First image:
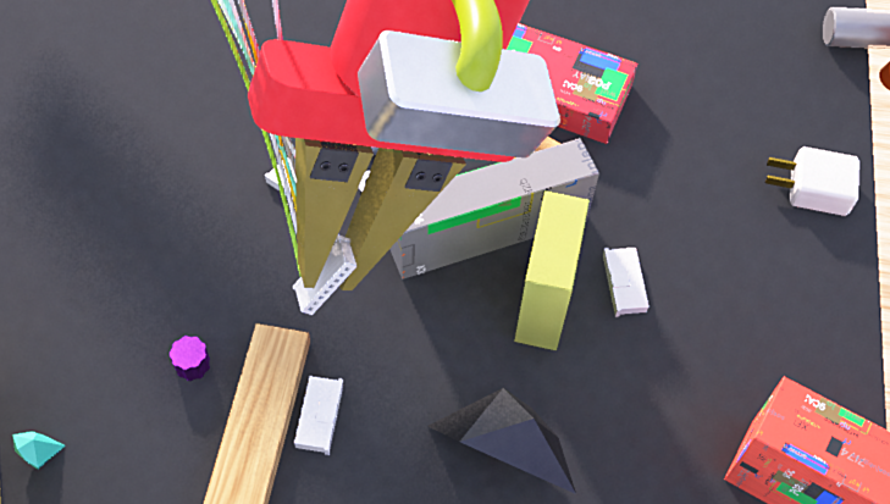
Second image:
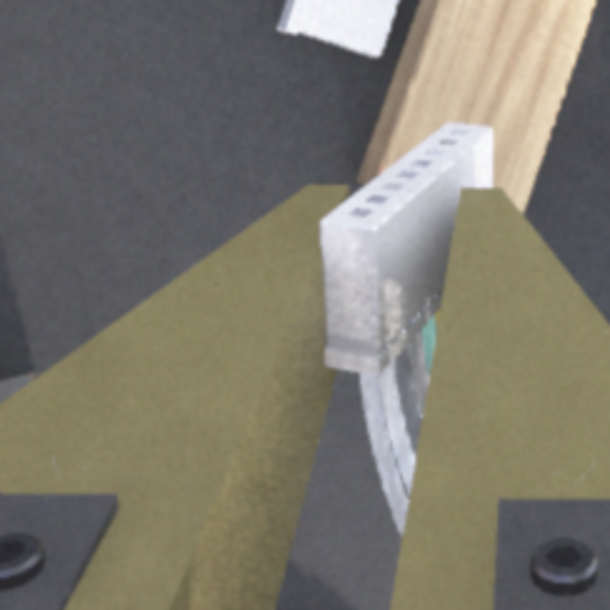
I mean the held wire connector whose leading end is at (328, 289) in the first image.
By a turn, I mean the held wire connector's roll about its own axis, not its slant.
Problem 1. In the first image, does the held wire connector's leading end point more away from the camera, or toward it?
Toward
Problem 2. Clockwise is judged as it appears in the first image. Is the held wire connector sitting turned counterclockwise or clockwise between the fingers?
Clockwise
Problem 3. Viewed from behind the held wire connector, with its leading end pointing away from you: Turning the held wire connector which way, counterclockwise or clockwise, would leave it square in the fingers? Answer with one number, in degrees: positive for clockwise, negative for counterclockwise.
+19
